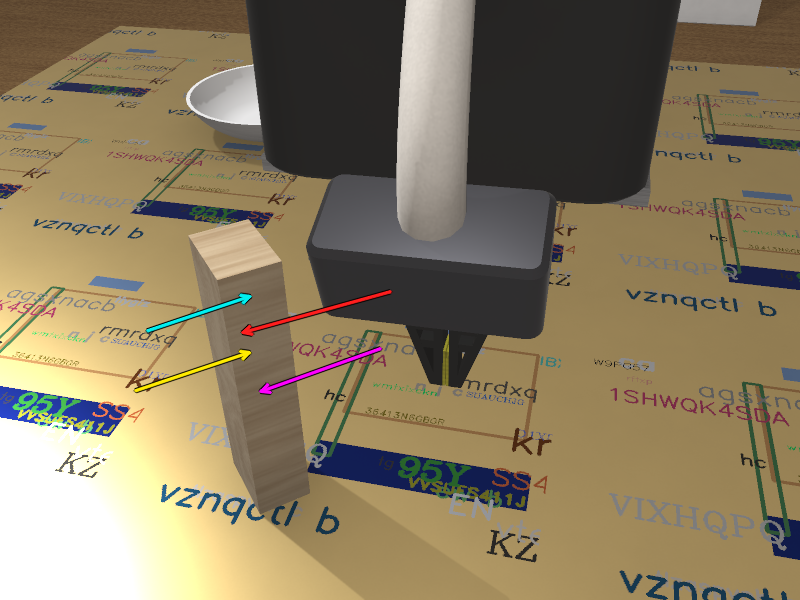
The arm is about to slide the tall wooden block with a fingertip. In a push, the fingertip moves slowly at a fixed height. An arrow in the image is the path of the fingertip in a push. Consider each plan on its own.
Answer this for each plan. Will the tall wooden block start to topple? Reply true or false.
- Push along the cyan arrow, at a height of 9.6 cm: true
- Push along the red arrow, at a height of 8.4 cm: true
